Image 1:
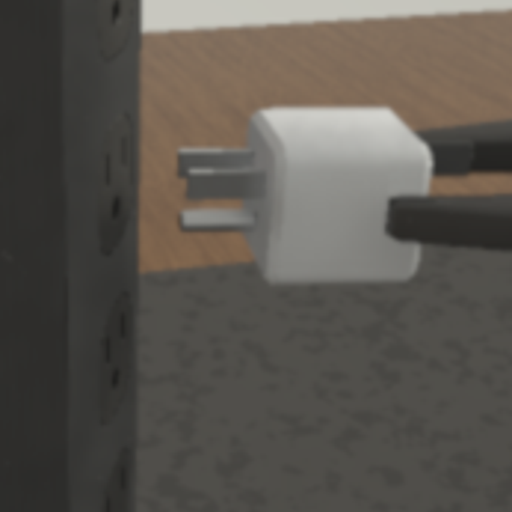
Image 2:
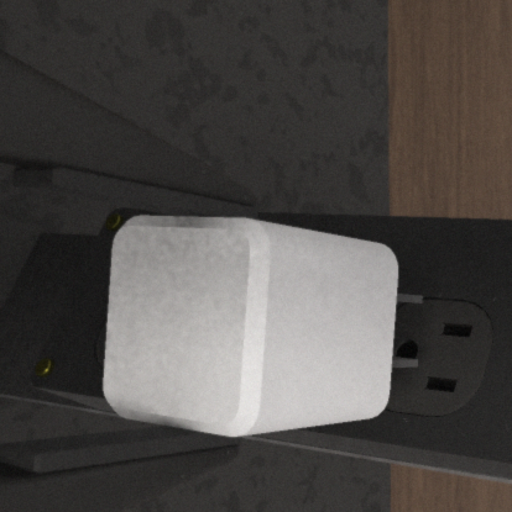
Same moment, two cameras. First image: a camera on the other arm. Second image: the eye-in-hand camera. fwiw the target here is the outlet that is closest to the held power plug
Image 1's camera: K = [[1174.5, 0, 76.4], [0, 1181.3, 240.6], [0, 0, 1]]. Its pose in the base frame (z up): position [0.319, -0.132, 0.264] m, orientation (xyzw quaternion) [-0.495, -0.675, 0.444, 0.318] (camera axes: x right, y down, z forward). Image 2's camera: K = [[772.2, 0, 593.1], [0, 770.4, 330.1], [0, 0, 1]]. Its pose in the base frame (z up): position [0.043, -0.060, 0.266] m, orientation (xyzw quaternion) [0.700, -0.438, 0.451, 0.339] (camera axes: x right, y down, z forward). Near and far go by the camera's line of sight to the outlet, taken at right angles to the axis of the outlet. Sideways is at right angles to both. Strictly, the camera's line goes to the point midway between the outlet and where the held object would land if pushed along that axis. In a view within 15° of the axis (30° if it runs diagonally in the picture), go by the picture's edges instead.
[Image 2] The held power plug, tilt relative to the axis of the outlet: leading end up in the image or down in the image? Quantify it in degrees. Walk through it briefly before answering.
Leading end at [387, 328]
30 mm back along its center line: [274, 324]
If it were straight, that would be at [292, 260]
The difference has a component of 63.0 px down in the image
At about 6.02 px/mm, that's 63.0 / 6.02 = 10.5 mm
Its tail end leans asin(10.5 / 30) = 20° that way, so its leading end points up in the image
Final answer: Up, 20 degrees

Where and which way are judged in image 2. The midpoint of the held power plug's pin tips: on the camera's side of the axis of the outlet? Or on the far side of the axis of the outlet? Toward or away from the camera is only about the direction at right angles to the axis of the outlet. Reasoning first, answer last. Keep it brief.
Image 2: leading end at [387, 328], outlet at [428, 354]
Image 1: leading end at [180, 196], outlet at [116, 184]
Let g be the gap along the axis, d the offset away from image 2's camera, and s the offset downward in image 2
s ≈ 0.5 mm
In image 2 it looks 9.7 mm out along the axis: 0.6 g + 0.8 d = 9.7
In image 1 it looks 14.2 mm out along the axis: 0.97 g - 0.01 d + 0.26 s = 14.2
Solving: g = 14.5 mm, d = 1.2 mm
Final answer: Far side
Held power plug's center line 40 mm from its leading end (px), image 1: [361, 193]
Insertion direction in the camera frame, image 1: [-0.95, -0.11, 0.29]
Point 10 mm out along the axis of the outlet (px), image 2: [404, 337]
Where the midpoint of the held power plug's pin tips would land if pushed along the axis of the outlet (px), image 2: [423, 354]
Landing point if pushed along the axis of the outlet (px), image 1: [116, 189]
